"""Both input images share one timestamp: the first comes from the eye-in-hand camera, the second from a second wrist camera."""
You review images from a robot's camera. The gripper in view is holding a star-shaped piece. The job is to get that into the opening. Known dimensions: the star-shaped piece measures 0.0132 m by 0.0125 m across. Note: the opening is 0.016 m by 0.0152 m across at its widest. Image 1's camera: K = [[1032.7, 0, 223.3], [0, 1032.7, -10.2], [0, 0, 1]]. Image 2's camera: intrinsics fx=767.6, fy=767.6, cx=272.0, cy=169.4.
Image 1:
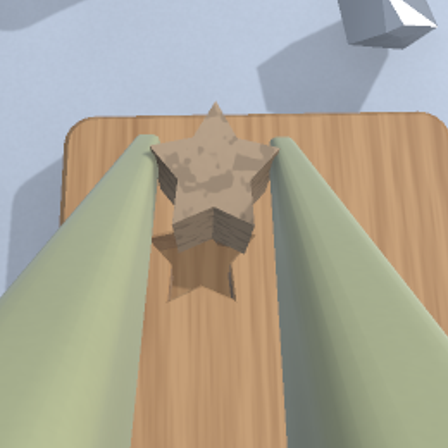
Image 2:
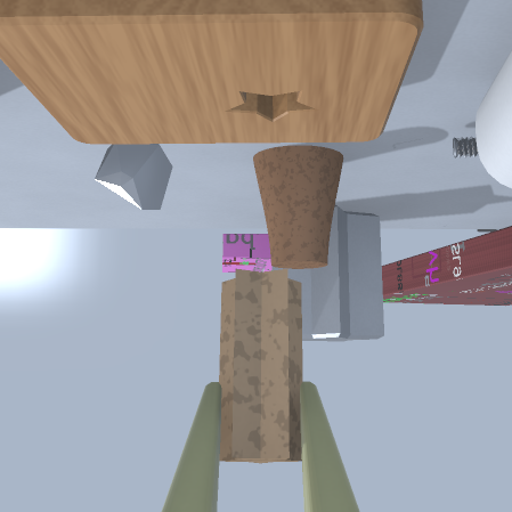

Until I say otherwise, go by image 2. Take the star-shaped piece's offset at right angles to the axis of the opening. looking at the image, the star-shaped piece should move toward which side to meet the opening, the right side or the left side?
the right side
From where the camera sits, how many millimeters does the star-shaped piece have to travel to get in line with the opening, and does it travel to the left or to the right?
1.8 mm, to the right
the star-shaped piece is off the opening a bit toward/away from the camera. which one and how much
toward, 2.4 mm
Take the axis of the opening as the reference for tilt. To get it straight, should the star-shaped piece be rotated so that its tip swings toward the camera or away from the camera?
Toward the camera
